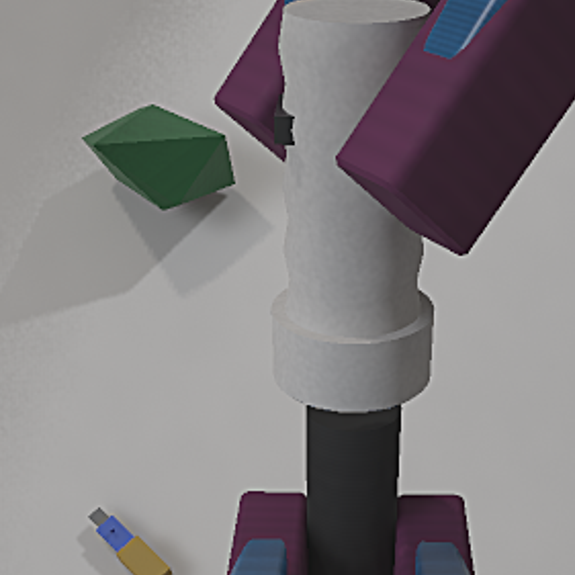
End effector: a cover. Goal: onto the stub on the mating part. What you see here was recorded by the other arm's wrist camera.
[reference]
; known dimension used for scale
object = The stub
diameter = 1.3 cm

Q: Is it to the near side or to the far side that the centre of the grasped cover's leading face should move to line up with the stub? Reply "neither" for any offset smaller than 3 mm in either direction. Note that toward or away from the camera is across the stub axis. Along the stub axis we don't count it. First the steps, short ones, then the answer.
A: Leading end at [351, 374], stub at [353, 406]
Gap along the axis ≈ 11.3 mm
Pushed straight on, it lands at [350, 454]
Its miss has a component of 47.5 px to the near side
Scale that way ≈ 3.96 px/mm
Offset = 47.5 / 3.96 = 12.0 mm
So: far side
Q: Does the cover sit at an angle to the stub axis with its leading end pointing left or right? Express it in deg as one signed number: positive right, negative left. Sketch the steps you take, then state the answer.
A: Leading end at [351, 374]
30 mm back along its center line: [355, 118]
If it were straight, that would be at [355, 118]
The difference has a component of 0.1 px left
At about 9.62 px/mm, that's 0.1 / 9.62 = 0.0 mm
Its rear end leans asin(0.0 / 30) = 0° that way
So: 0
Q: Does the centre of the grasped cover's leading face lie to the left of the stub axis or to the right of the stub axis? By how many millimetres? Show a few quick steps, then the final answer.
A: Leading end at [351, 374], stub at [353, 406]
Gap along the axis ≈ 11.3 mm
Pushed straight on, it lands at [350, 454]
Its miss has a component of 2.1 px left
Scale that way ≈ 7.67 px/mm
Offset = 2.1 / 7.67 = 0.3 mm
So: 0.3 mm left
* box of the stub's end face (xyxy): [305, 383, 401, 431]
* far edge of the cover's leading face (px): [352, 339]
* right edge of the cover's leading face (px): [430, 375]
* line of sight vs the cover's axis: 62°
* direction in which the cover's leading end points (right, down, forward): [0.00, 0.82, 0.57]
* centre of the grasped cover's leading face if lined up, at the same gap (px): [354, 330]
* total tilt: 0°
